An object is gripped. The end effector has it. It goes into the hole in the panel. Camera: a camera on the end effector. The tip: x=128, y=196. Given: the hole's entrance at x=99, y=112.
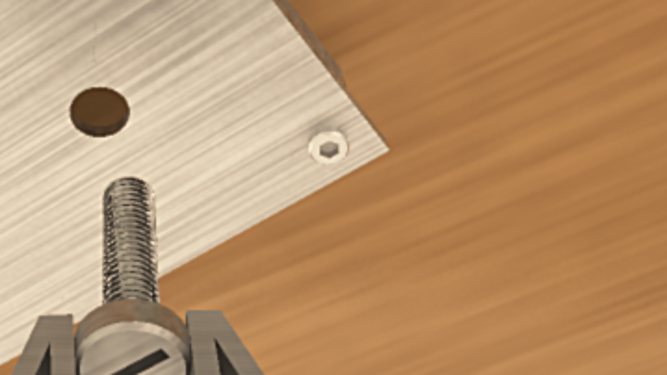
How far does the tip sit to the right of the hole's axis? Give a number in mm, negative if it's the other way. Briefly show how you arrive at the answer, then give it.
Tip at x=128, y=196, hole at x=99, y=112
Gap along the axis ≈ 18.2 mm
Pushed straight in, it lands at x=126, y=109
Its miss has a component of 27.1 px to the right
Scale that way ≈ 8.05 px/mm
Offset = 27.1 / 8.05 = 3.4 mm
=> 3.4

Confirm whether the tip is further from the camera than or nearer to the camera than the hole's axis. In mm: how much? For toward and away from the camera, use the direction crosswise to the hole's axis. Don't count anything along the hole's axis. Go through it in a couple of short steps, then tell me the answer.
Tip at x=128, y=196, hole at x=99, y=112
Gap along the axis ≈ 18.2 mm
Pushed straight in, it lands at x=126, y=109
Its miss has a component of 3.0 px nearer to the camera
Scale that way ≈ 6.72 px/mm
Offset = 3.0 / 6.72 = 0.4 mm
=> 0.4 mm nearer

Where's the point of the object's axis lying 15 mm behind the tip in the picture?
x=130, y=281

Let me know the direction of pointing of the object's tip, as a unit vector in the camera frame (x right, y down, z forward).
[0.07, -0.55, 0.83]
